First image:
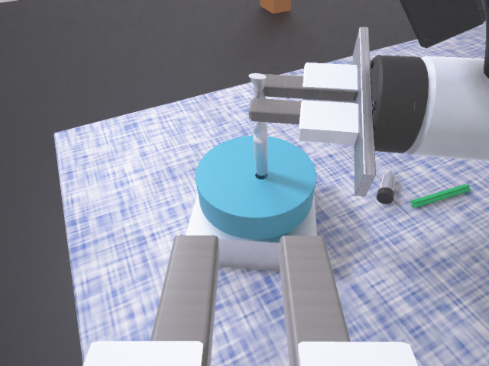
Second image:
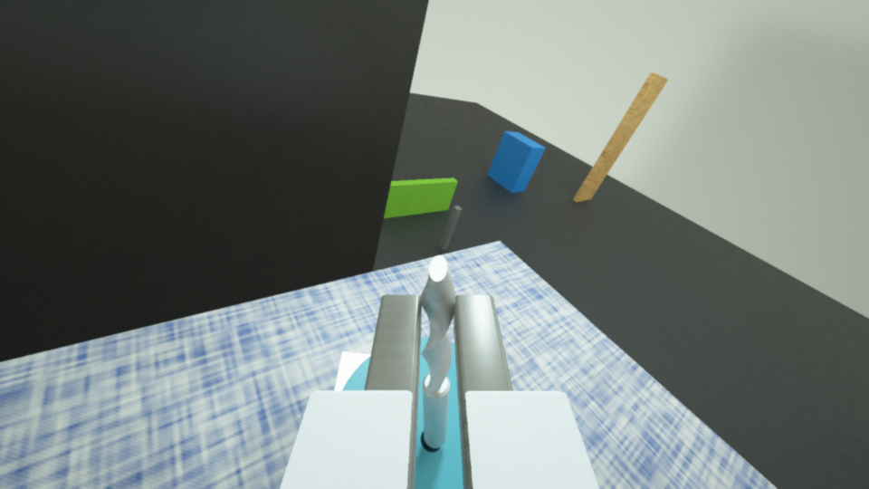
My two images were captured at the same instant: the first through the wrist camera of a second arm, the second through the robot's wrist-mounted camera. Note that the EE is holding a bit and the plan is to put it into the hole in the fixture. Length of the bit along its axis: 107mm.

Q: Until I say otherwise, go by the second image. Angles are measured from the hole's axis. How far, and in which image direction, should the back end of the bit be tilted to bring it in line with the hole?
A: 15° to the right
